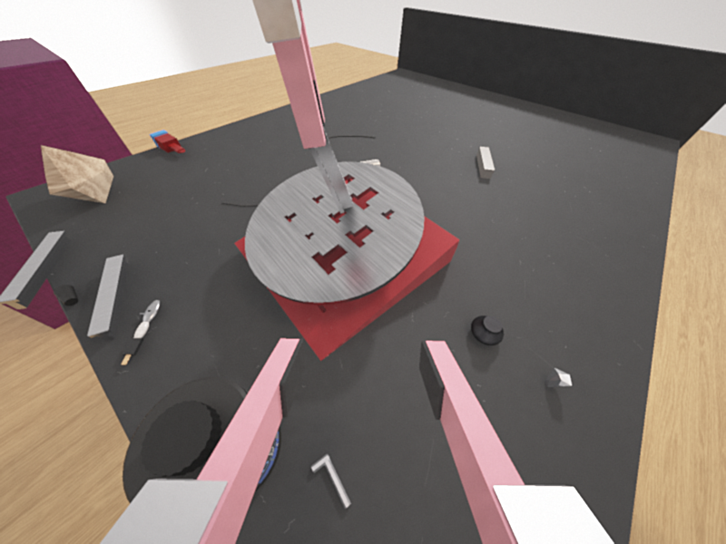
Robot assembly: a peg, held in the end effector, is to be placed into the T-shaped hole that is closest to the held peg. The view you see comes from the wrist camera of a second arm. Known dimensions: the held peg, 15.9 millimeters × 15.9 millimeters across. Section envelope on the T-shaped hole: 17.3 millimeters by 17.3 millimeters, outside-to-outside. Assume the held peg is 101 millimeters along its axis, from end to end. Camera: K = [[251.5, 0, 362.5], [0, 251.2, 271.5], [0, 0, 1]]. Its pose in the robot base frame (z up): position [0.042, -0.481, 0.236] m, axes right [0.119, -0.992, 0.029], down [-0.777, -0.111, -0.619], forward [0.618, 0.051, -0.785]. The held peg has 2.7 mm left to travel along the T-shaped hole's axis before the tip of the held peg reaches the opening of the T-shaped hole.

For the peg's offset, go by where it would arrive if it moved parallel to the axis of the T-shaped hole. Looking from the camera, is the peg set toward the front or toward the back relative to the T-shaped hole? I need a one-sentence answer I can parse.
It is set toward the back.
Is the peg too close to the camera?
No.
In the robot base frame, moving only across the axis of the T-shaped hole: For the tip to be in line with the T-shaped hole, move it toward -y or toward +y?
+y
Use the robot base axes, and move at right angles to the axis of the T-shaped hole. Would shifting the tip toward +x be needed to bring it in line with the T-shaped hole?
No
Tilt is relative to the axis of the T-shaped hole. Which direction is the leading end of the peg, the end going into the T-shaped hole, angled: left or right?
right
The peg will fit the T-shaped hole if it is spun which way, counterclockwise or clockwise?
counterclockwise
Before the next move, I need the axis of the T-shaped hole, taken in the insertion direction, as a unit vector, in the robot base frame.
[0.15, -0.14, -0.98]
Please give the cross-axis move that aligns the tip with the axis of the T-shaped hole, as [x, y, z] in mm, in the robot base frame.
[-10.6, 7.5, -2.7]
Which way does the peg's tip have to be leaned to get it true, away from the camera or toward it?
Toward
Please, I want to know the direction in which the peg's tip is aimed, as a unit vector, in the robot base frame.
[0.22, -0.24, -0.95]
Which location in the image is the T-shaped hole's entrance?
(338,215)
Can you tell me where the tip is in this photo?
(346,206)
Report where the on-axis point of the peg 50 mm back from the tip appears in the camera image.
(330,169)
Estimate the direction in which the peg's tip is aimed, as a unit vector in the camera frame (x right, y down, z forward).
[0.23, 0.44, 0.87]
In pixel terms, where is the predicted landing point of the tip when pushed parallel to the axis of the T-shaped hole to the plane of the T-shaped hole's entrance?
(346,207)
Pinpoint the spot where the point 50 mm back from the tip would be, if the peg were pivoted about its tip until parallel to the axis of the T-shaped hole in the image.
(336,166)
